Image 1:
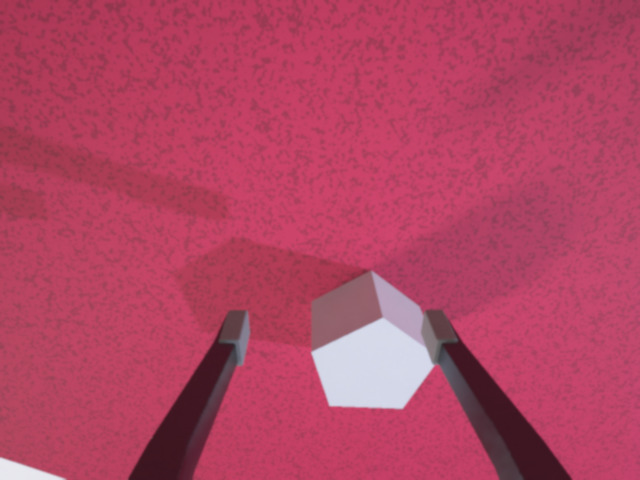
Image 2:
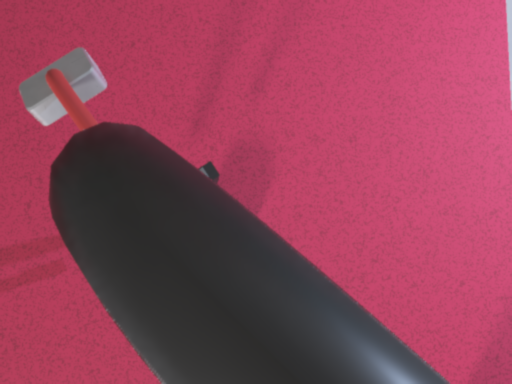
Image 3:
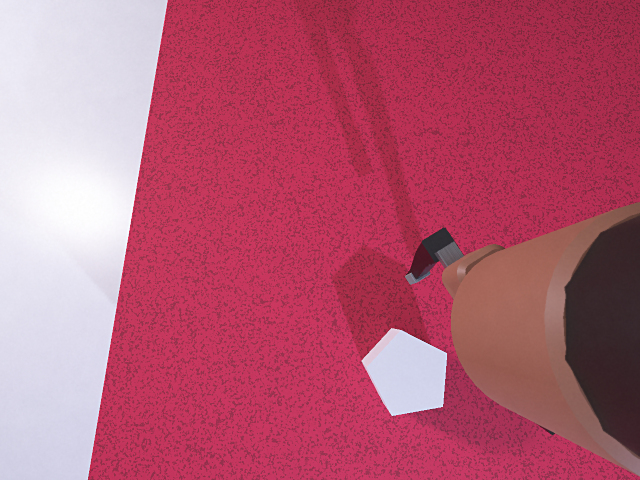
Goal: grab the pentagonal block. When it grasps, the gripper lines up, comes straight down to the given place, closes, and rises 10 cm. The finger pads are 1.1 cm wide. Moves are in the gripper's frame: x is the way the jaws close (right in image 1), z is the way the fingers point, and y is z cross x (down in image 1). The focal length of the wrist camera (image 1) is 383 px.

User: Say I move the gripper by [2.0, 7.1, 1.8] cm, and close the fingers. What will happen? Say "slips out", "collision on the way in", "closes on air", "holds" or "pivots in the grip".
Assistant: holds

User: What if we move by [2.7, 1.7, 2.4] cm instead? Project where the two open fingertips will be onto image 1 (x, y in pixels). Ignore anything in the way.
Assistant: [311, 316] and [458, 316]

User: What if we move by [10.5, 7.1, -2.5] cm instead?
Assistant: [475, 473] and [634, 472]
